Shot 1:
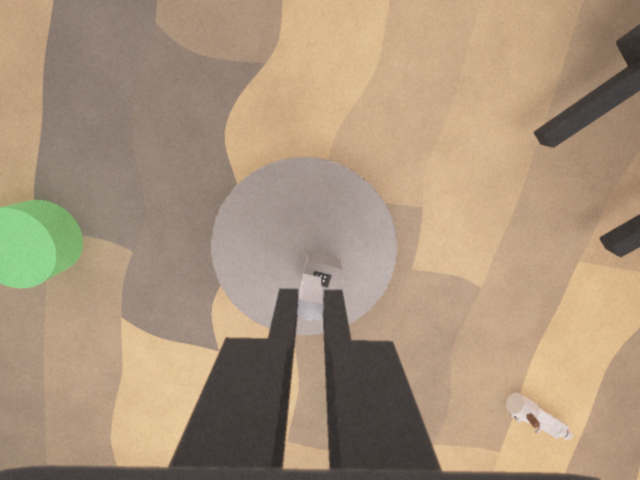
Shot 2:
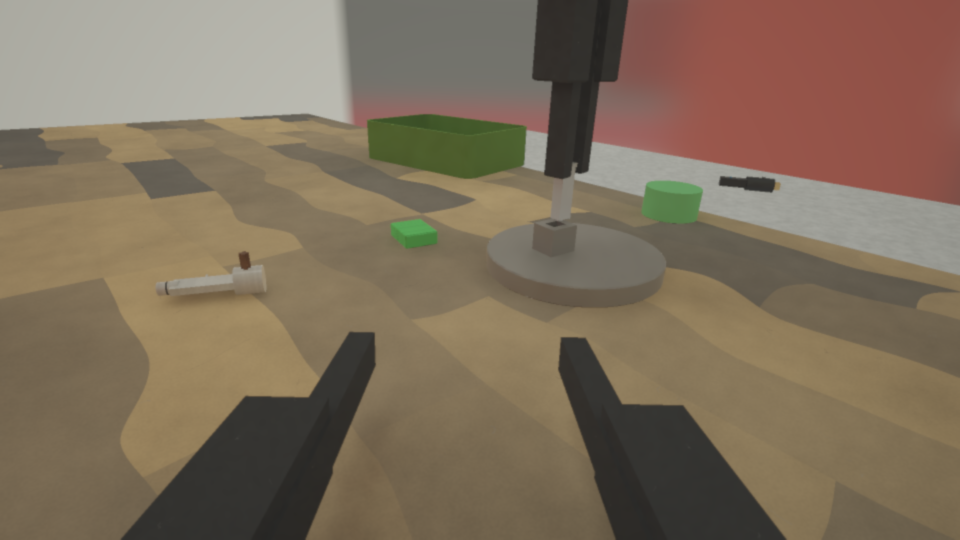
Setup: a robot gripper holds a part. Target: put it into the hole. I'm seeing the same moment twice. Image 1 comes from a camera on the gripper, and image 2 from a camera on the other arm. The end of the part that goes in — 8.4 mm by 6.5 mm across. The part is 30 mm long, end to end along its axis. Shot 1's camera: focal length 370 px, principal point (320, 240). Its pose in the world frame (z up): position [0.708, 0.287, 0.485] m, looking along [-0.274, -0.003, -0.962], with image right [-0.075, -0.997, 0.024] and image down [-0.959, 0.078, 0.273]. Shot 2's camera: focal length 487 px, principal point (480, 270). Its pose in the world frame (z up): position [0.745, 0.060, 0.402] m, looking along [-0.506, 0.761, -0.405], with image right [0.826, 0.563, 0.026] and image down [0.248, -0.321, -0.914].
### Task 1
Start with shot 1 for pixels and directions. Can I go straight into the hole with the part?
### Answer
No. Move the part 5.1 mm right. Then guide it straight in.

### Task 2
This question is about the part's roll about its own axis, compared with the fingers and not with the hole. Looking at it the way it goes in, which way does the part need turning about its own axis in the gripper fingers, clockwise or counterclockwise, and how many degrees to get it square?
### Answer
12° counterclockwise

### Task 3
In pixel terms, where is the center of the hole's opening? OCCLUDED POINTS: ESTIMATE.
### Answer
(321, 279)

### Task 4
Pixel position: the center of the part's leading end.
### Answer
(310, 281)

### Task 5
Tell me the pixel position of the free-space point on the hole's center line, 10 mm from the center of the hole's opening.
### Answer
(321, 287)

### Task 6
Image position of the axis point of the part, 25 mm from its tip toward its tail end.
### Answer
(310, 304)

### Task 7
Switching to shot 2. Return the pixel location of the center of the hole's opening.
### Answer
(555, 223)

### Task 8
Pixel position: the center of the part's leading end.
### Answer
(560, 218)

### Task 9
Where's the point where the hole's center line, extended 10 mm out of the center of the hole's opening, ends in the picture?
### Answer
(557, 205)

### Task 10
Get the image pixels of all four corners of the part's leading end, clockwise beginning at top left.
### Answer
(550, 218), (561, 215), (570, 218), (559, 221)

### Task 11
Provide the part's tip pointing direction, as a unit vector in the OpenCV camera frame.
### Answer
[-0.03, 0.91, 0.40]

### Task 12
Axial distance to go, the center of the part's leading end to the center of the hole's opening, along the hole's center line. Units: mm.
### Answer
1.8 mm

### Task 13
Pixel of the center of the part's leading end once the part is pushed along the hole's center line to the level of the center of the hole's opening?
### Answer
(559, 221)

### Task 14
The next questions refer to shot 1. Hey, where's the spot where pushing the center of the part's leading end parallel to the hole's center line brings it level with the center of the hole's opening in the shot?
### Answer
(310, 280)

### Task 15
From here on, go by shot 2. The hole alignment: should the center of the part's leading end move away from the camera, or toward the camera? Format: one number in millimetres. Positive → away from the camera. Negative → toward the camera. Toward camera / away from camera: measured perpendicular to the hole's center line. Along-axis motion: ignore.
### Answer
-4.6

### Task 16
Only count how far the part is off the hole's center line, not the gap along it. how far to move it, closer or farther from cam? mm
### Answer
closer, 4.6 mm
